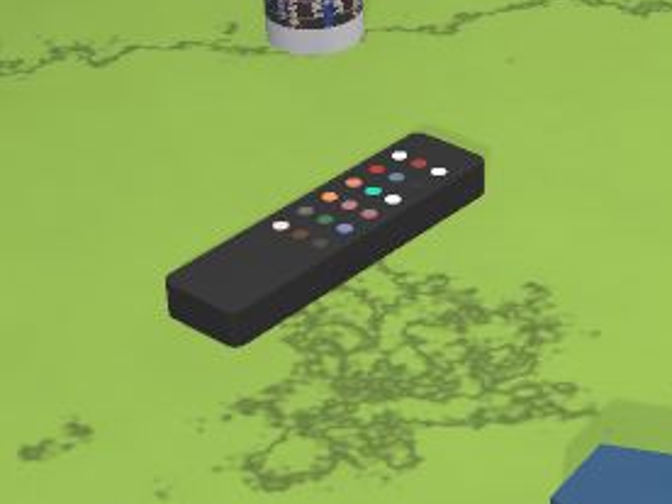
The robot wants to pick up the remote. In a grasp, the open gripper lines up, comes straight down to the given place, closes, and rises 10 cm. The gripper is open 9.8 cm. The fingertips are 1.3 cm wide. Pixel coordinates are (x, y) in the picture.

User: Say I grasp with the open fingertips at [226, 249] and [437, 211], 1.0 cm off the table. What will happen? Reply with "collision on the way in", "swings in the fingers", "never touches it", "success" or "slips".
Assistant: collision on the way in
